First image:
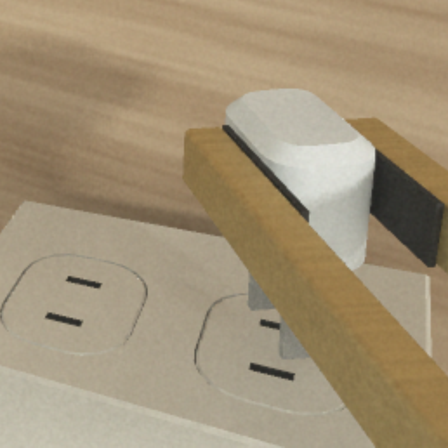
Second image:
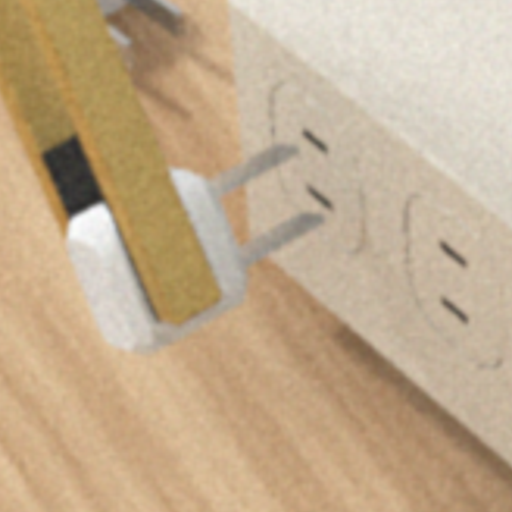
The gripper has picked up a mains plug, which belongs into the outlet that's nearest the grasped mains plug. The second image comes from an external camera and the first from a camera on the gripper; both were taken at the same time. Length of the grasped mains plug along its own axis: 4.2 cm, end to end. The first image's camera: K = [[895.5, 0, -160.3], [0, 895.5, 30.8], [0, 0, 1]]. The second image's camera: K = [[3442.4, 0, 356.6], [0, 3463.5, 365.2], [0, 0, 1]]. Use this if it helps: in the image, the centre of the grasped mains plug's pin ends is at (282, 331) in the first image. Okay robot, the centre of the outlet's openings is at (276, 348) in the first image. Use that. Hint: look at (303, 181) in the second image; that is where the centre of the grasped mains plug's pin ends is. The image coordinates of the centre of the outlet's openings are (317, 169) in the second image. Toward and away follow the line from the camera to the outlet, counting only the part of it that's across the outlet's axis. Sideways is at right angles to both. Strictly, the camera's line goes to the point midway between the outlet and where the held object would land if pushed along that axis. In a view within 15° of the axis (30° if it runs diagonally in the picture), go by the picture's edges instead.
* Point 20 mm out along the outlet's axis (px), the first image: (282, 248)
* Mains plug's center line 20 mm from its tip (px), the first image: (289, 233)
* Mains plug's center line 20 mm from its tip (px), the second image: (207, 234)
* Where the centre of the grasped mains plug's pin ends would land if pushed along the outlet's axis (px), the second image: (315, 174)
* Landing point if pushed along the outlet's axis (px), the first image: (281, 344)
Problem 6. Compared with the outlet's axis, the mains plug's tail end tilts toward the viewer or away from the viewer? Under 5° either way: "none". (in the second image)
none
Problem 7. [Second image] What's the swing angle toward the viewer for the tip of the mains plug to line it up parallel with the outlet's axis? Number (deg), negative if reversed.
1
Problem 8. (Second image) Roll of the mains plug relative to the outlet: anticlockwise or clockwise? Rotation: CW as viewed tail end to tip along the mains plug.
Anticlockwise
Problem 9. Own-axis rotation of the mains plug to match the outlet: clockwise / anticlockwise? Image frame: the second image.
Clockwise
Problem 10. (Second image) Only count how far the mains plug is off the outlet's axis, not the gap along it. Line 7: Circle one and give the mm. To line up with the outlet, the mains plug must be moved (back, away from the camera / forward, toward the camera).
Forward, toward the camera, 1.6 mm
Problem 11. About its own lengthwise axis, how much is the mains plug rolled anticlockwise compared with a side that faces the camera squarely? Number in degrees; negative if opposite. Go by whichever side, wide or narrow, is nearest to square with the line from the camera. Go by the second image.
-19
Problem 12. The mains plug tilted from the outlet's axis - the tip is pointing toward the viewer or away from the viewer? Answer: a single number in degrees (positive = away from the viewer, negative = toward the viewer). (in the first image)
2
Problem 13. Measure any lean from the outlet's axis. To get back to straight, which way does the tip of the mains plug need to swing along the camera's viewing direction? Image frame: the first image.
Toward the camera
